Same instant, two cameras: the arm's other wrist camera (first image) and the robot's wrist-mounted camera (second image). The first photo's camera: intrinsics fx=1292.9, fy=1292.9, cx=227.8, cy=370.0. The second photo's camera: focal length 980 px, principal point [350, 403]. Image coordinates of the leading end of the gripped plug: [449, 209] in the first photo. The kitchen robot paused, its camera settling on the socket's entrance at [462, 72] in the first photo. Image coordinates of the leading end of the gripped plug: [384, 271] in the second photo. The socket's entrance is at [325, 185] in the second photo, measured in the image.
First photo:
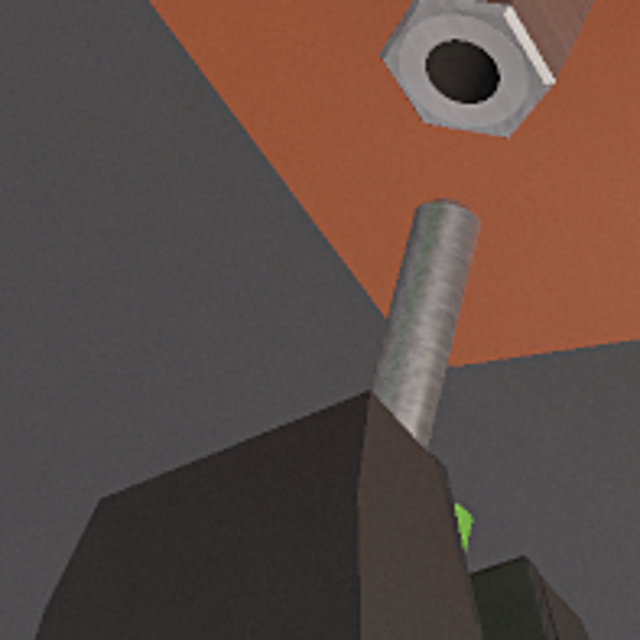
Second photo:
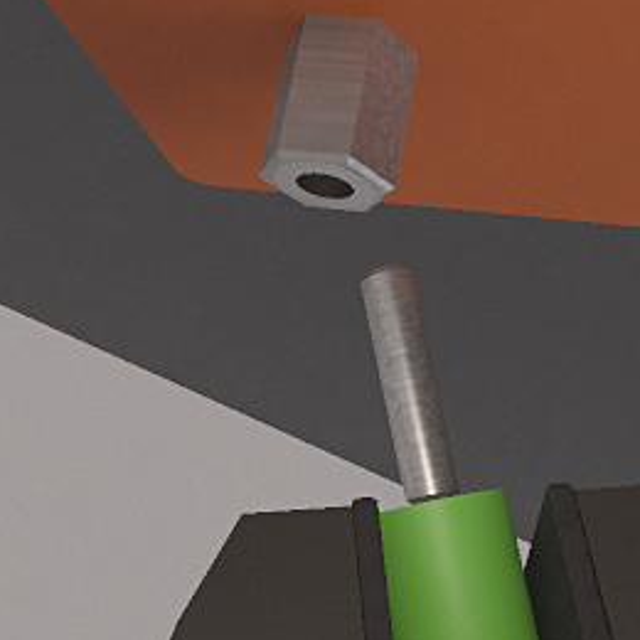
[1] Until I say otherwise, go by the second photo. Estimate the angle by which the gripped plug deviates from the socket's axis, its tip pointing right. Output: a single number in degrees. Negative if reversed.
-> -22

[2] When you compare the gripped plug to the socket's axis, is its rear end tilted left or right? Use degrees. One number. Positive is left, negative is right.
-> -22

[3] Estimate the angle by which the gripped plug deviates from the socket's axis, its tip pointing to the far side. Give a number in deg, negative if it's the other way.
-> -1

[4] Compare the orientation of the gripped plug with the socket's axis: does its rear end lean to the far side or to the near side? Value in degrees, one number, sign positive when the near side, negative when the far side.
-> -1

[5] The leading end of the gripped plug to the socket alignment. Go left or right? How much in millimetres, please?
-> left, 5.7 mm

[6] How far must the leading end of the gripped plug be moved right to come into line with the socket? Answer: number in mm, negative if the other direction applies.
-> -5.7

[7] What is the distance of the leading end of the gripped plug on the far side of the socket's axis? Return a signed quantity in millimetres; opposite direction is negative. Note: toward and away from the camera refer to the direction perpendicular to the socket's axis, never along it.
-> 0.5
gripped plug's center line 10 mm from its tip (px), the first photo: [411, 364]
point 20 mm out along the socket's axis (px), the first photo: [331, 308]
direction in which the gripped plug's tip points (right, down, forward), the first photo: [0.27, -0.93, 0.27]
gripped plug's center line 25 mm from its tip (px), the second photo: [454, 598]
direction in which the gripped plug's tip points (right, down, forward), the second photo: [-0.20, -0.97, 0.15]
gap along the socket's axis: 5.7 mm
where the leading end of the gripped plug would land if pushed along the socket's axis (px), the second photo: [397, 202]
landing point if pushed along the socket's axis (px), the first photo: [480, 149]
